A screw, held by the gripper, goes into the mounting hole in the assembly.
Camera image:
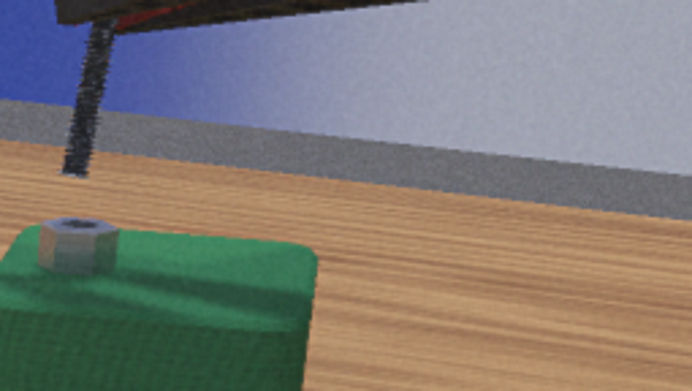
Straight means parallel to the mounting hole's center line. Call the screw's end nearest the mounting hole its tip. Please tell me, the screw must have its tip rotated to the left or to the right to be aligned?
To the right.

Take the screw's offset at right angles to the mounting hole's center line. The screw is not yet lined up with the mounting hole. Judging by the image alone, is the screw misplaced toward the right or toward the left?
Toward the left

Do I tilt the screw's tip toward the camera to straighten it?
No.
